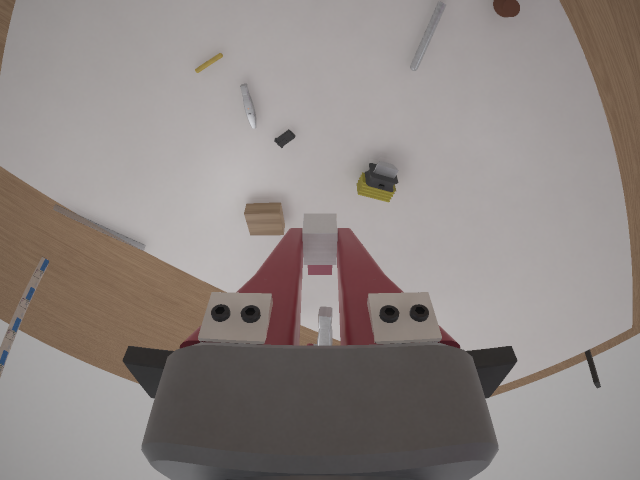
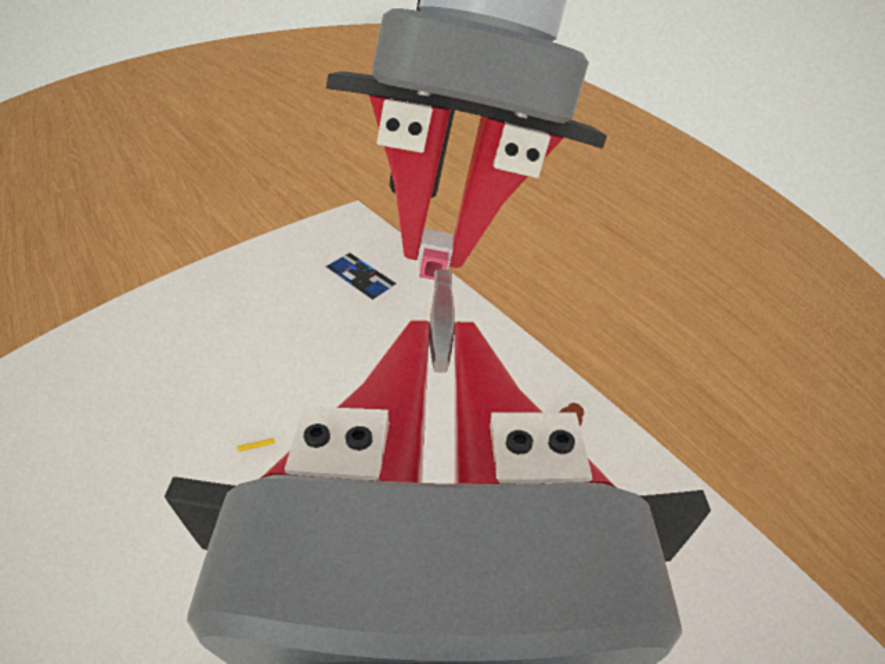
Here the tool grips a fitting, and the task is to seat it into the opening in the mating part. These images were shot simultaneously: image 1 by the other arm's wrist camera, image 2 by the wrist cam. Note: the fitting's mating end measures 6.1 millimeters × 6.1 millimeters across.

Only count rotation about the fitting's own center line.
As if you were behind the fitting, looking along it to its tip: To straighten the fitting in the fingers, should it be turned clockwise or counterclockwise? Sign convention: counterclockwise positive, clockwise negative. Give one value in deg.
+3
